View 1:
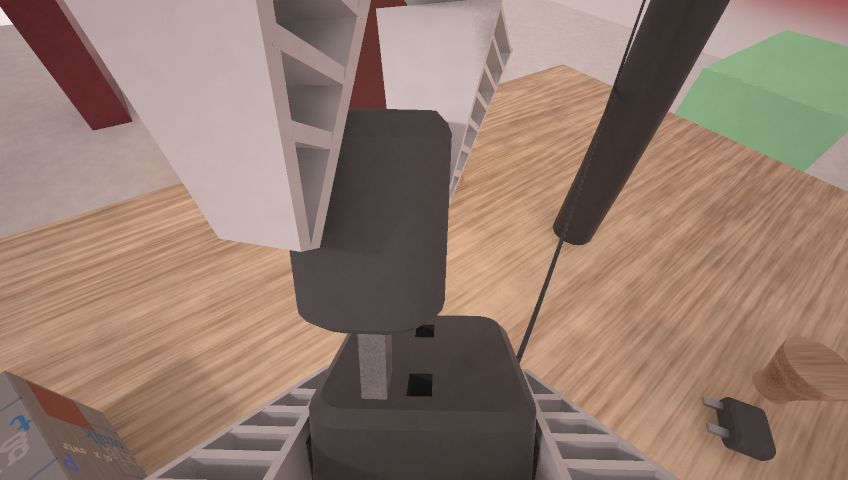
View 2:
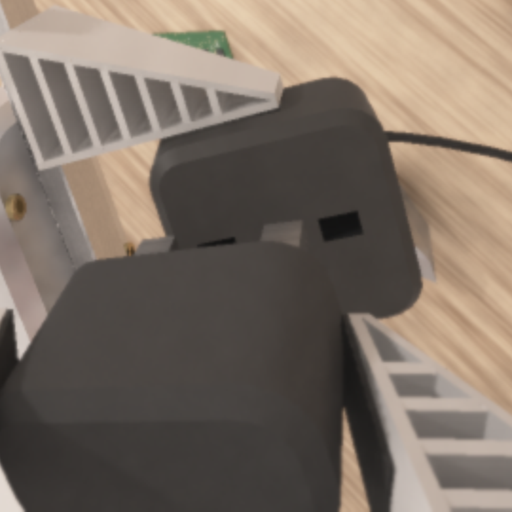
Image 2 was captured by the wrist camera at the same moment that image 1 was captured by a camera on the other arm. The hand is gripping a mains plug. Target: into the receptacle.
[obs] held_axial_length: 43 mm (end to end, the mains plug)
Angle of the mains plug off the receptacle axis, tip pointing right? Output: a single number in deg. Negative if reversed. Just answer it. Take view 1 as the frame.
0
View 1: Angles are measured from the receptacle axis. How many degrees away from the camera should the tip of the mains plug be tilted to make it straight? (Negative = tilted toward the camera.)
-10°
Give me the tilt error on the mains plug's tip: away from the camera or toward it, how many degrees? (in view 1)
Away from the camera, 10°
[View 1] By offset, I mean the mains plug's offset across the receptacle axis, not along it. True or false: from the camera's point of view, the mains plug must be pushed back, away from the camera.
True
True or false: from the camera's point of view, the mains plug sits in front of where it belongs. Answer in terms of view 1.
True
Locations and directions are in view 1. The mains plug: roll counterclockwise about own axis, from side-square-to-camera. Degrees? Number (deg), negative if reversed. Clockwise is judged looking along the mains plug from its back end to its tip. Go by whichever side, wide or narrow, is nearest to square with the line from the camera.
-9
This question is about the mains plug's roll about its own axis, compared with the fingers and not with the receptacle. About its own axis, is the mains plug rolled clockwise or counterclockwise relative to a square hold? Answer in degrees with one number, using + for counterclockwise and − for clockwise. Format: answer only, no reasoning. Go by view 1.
17
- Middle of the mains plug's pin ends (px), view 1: [387, 343]
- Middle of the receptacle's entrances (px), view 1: [422, 353]
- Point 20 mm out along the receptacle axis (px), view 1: [423, 268]
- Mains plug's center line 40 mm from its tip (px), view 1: [381, 132]
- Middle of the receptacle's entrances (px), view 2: [278, 239]
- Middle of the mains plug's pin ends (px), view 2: [222, 238]
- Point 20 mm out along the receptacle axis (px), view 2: [285, 314]
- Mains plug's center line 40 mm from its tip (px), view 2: [153, 455]
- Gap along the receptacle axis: 7.0 mm
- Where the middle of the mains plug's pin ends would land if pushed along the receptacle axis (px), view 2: [224, 216]
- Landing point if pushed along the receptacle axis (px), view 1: [388, 375]
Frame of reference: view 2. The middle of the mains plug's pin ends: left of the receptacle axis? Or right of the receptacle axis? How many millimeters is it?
Left, 9.6 mm
